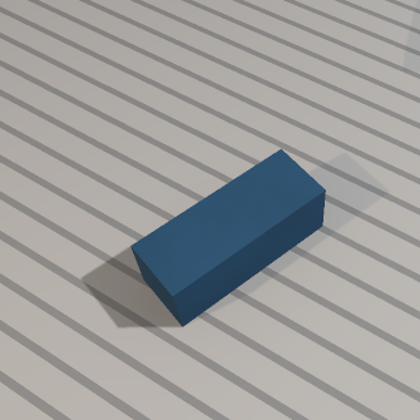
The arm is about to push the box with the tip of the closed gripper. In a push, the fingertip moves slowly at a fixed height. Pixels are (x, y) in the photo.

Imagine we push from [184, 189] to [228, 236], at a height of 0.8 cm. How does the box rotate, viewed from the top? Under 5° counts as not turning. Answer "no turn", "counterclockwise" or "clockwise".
no turn
